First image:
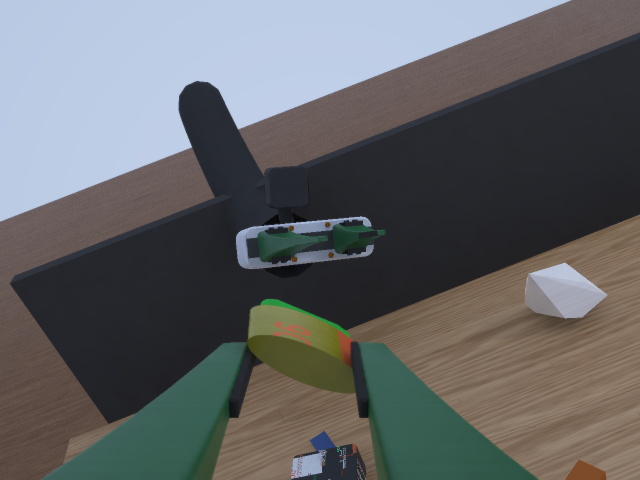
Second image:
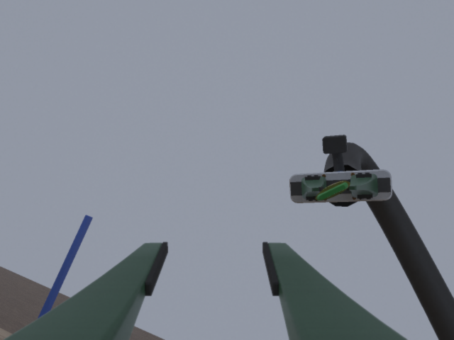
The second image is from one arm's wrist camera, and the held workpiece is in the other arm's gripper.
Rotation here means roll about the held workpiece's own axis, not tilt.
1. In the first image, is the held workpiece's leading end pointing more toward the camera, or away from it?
away
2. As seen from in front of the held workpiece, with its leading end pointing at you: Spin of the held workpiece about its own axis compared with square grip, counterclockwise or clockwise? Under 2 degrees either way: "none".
counterclockwise
